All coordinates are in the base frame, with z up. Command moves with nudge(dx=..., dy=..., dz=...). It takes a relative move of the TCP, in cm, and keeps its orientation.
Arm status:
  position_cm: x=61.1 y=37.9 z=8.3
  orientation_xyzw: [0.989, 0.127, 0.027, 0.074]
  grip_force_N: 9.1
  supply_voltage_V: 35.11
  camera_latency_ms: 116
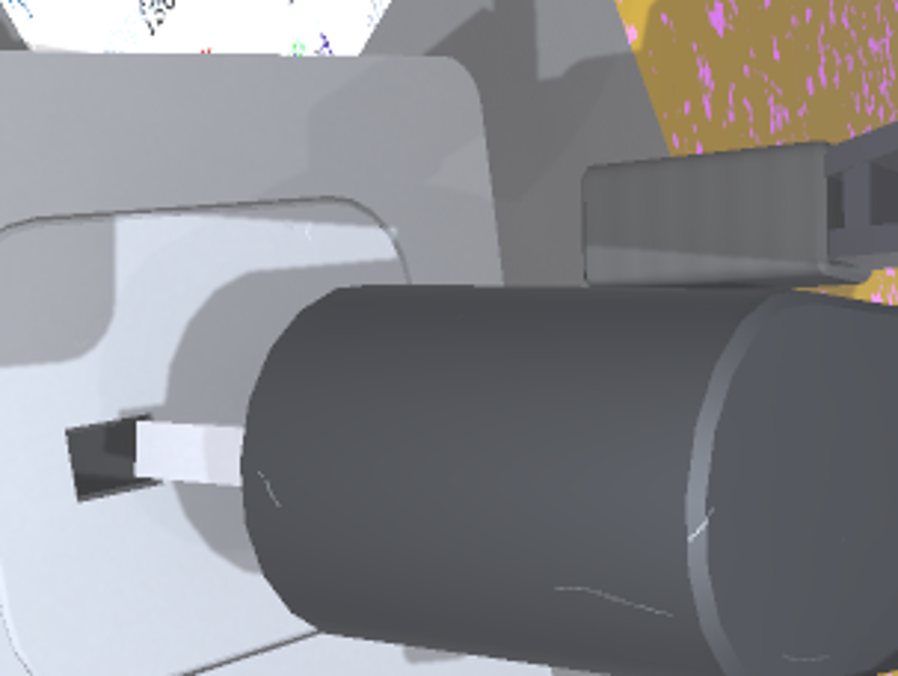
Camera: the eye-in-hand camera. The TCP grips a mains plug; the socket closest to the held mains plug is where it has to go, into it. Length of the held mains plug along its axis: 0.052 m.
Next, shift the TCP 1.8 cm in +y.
nudge(dx=0.0, dy=1.8, dz=0.0)
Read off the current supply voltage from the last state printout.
35.11 V
